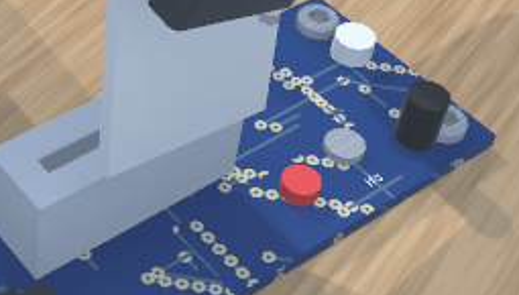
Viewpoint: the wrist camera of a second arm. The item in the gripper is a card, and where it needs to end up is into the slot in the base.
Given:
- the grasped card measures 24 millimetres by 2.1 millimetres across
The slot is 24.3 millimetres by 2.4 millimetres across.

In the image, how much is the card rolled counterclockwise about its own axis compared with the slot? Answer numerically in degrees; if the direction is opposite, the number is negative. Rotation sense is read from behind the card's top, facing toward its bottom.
-3
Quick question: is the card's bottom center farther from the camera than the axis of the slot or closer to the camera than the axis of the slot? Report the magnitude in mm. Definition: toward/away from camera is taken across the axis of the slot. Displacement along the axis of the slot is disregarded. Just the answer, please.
Closer, 5.7 mm
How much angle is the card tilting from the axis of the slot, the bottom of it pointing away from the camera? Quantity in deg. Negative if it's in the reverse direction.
-6
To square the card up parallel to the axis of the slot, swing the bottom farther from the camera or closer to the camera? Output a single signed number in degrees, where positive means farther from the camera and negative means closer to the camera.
6
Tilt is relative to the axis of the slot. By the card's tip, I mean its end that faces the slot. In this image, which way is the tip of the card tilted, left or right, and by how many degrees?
Right, 2 degrees
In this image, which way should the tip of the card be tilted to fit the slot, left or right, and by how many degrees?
Left, 2 degrees
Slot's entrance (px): [120, 125]
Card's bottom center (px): [183, 139]
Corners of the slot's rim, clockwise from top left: [37, 158], [187, 83], [199, 94], [48, 170]
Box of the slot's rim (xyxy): [37, 83, 199, 170]
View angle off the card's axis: 49°
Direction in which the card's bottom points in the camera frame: [-0.03, 0.80, 0.60]
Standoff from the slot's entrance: 5.1 mm
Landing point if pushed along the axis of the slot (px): [179, 166]
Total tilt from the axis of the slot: 6°
